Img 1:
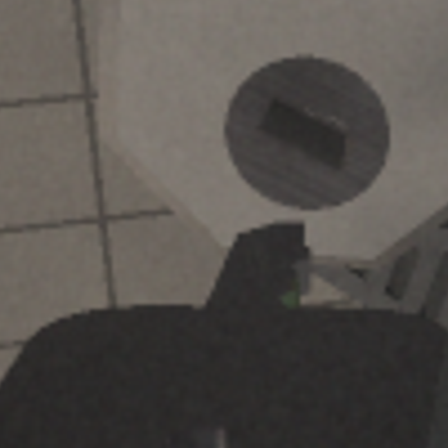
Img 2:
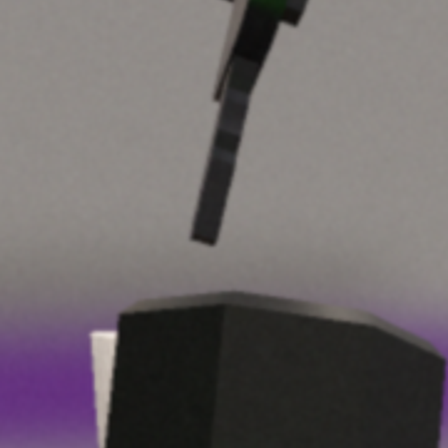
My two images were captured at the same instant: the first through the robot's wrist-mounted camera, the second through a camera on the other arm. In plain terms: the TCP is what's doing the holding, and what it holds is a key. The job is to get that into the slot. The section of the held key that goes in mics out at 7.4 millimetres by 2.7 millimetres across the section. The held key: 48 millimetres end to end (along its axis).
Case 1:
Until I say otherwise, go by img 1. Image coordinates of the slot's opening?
(307, 134)

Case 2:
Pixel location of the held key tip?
(290, 239)

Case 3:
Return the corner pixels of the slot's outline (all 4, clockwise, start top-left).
(273, 98), (357, 140), (341, 170), (257, 128)

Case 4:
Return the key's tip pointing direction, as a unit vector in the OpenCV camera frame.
[-0.01, -0.39, 0.92]

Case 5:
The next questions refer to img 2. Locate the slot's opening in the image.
(243, 328)

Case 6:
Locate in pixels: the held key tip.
(203, 240)

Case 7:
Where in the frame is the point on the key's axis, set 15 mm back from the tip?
(232, 113)

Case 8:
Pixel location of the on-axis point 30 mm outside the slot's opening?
(269, 63)

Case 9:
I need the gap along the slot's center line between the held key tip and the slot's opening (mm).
9.1

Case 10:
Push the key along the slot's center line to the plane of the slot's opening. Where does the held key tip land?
(195, 322)

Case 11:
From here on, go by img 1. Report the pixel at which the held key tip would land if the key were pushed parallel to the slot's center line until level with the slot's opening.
(298, 191)

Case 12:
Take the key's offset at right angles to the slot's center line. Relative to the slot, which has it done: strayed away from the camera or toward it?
away

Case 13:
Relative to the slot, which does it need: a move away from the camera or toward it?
toward

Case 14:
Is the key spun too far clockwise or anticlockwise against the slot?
anticlockwise

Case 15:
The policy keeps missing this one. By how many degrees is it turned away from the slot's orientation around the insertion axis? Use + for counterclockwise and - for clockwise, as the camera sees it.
28.5°

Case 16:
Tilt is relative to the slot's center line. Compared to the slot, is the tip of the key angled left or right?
Right.

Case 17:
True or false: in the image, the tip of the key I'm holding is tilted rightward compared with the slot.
True

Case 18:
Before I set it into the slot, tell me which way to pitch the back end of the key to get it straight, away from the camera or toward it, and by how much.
Away from the camera by 6.3°

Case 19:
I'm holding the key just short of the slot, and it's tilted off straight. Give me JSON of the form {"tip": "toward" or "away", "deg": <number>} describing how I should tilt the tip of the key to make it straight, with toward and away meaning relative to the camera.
{"tip": "toward", "deg": 6.3}

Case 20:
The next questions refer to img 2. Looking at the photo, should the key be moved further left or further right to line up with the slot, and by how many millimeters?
Further right, 5.1 mm

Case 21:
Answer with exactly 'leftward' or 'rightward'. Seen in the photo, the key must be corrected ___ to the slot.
rightward

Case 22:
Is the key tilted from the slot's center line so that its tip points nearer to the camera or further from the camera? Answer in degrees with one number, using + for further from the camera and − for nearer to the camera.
-3.1

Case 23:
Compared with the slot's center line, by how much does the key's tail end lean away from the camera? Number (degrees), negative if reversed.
3.1
